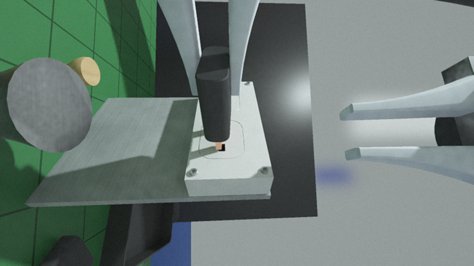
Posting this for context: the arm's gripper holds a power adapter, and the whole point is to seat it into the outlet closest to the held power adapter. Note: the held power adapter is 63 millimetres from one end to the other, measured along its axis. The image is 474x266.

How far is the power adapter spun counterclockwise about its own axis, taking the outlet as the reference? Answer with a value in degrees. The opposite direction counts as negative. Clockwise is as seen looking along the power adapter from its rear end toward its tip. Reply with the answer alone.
-4

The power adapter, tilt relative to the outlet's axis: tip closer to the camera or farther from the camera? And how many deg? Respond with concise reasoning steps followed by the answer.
If it were straight, the power adapter would be seen about 45° from end-on
It's seen about 43° from end-on
Its rear end leans 45 - 43 = 2° closer to the camera, so its tip points farther from the camera
Answer: 2° farther
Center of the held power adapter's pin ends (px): x=220, y=136
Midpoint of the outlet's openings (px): x=221, y=137
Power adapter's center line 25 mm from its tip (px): x=218, y=112
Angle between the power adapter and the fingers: 3°
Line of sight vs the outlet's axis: 45°
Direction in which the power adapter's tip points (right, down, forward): [-0.02, 0.69, 0.72]
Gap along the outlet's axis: 2.0 mm
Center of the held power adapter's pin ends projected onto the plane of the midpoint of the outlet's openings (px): x=220, y=137
